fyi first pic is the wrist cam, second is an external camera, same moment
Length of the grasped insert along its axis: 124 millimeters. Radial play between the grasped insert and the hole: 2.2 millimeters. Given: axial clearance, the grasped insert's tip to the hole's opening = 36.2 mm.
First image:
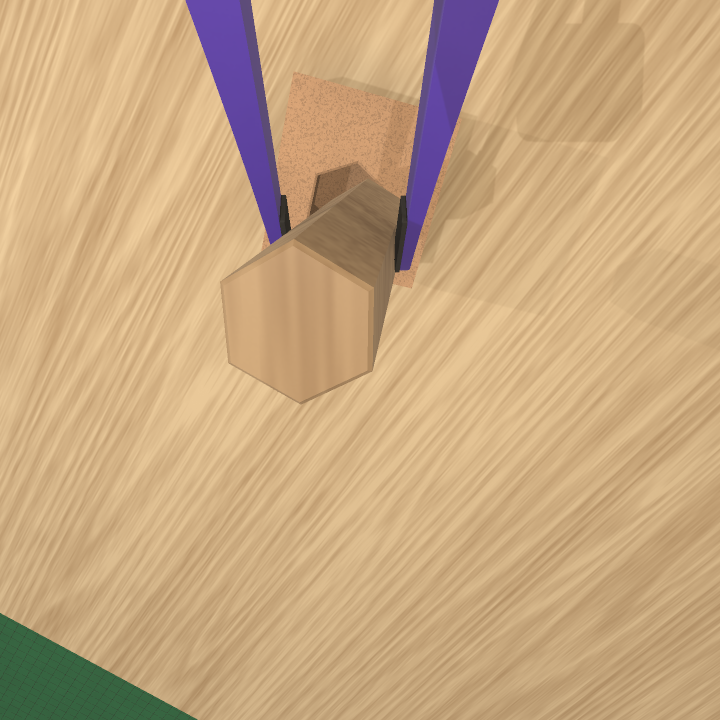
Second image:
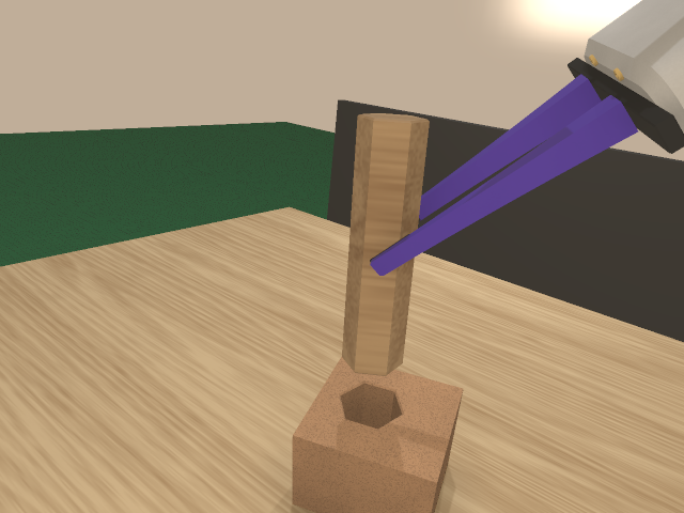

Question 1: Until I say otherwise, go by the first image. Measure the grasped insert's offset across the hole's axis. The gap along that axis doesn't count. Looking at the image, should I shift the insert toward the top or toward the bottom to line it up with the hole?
Shift it toward the top of the image.

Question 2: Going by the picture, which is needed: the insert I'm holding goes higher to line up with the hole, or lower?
higher

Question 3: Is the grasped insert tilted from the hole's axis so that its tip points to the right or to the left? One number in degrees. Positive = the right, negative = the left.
8.4

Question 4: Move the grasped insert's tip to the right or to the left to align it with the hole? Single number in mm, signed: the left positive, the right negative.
7.6

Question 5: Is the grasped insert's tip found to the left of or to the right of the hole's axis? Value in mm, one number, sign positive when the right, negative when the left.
7.6

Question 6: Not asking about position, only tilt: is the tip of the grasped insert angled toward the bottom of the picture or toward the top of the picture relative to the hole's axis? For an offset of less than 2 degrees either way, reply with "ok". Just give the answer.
ok

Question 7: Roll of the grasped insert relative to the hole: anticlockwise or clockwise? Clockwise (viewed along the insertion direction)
anticlockwise

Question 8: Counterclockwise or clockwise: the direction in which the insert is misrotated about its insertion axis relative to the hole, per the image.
counterclockwise
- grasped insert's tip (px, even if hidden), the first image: [367, 220]
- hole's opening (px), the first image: [347, 205]
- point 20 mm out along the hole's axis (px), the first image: [348, 211]
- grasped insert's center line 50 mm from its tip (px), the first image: [351, 246]
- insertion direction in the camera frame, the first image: [-0.03, -0.39, 0.92]
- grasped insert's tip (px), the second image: [371, 361]
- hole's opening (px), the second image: [370, 403]
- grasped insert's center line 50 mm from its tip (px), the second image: [379, 272]
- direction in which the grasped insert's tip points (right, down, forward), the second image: [-0.06, 0.93, 0.36]
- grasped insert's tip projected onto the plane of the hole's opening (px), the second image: [367, 412]
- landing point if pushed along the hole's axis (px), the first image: [364, 209]
